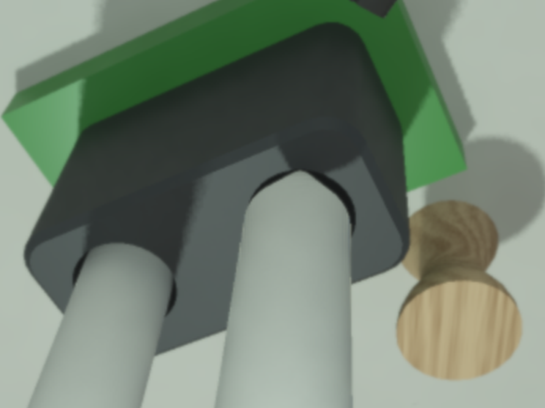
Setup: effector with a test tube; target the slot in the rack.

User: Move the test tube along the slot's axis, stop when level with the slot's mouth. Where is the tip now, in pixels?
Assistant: (301, 175)

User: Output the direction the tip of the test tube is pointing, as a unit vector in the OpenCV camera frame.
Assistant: [-0.02, -0.62, 0.79]

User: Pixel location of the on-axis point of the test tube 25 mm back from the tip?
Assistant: (295, 246)

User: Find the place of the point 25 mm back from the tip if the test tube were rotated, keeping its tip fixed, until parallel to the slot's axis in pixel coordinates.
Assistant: (294, 249)

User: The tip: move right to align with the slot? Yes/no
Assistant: yes

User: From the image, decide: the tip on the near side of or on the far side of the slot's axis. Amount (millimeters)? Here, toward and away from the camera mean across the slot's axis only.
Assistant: 10 mm to the near side

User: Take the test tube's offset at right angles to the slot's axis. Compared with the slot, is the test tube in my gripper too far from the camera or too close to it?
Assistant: It's too close to the camera.

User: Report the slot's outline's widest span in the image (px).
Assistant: 109

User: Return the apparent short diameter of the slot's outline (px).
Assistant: 93

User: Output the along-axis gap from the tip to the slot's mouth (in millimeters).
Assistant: 3

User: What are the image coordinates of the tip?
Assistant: (300, 182)

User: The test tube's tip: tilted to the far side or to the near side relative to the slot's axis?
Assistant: far side

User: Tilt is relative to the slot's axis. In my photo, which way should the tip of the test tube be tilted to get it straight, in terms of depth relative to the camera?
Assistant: Toward the camera

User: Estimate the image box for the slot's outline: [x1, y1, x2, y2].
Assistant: [247, 169, 356, 263]

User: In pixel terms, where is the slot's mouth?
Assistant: (301, 218)

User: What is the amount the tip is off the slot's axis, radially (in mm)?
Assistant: 10
